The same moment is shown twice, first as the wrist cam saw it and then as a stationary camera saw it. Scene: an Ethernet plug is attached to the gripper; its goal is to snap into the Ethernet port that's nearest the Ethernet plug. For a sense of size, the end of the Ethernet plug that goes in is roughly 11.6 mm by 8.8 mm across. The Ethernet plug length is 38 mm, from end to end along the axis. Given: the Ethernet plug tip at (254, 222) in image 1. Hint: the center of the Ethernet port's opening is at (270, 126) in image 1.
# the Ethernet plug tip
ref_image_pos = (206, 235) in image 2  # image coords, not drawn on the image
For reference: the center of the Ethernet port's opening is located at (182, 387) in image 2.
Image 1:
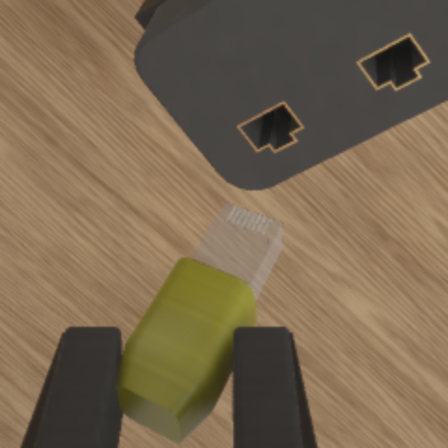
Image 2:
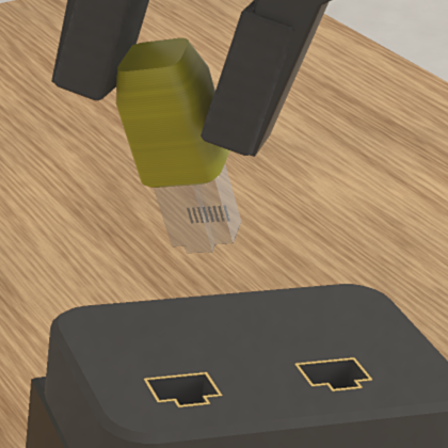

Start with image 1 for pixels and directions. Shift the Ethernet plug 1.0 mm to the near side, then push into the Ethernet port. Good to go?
No. That move goes the wrong way. Tilt the Ethernet plug's tail end 17° right and 14° to the near side, pivoting on its tip. Turn it 36° counterclockwise, as seen from its tail end. Shift the Ethernet plug 1.0 mm to the far side. Then guide it straight in.
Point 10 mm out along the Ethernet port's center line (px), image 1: (265, 153)
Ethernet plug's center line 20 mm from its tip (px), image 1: (204, 313)
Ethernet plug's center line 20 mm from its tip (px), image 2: (179, 142)
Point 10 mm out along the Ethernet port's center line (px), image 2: (188, 343)
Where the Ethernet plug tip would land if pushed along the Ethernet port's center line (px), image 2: (185, 385)
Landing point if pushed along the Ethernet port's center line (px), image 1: (271, 123)
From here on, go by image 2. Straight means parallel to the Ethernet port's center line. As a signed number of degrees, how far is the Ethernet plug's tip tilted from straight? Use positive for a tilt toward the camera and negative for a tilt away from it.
-8°
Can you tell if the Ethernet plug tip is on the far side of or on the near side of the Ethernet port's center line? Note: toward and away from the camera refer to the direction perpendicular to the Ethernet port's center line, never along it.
Far side
